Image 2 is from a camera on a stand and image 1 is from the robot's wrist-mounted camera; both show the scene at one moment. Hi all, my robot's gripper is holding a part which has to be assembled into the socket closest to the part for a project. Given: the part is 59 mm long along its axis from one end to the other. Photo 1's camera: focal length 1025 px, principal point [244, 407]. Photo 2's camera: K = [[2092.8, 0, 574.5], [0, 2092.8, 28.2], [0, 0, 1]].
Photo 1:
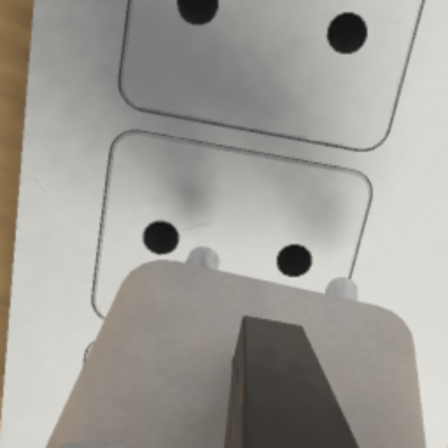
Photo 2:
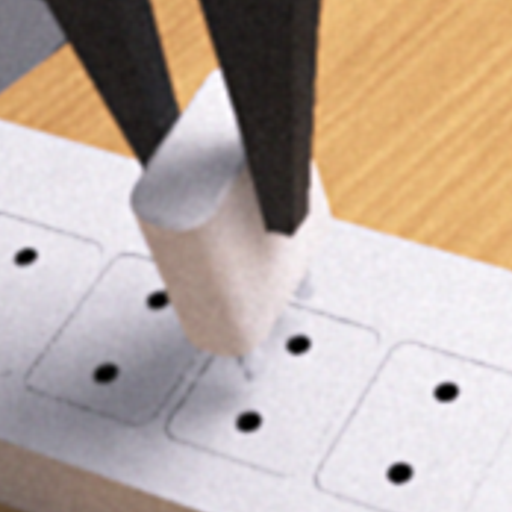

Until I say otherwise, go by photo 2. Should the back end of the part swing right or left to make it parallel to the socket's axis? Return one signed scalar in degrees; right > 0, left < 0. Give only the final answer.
3.2

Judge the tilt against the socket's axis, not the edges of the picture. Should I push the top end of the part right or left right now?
Right

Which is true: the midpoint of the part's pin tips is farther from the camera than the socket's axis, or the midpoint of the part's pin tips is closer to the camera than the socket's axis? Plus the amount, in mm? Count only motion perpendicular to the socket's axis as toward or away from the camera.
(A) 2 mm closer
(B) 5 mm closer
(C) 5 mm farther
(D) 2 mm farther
C

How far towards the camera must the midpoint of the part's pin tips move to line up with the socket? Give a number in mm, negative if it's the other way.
5

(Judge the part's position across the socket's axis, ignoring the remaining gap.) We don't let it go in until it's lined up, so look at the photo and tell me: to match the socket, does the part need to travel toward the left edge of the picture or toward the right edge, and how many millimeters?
Toward the left edge, 4 mm

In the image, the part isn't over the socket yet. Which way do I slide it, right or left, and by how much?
Left, 4 mm

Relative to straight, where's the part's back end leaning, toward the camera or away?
It's leaning toward the camera.
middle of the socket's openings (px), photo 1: [228, 249]
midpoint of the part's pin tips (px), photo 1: [273, 275]
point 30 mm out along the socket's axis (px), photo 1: [227, 350]
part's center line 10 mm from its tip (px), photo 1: [267, 307]
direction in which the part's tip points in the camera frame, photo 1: [0.09, -0.52, 0.85]
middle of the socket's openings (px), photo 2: [274, 382]
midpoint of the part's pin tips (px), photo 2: [281, 333]
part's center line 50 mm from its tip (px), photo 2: [221, 171]
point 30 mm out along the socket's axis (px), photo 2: [245, 280]
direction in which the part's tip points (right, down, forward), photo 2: [0.10, 0.65, 0.75]
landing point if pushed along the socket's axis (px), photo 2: [287, 357]
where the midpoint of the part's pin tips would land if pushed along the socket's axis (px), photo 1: [271, 253]

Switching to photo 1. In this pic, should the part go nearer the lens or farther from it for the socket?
Nearer

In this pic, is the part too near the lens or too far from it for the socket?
Too far
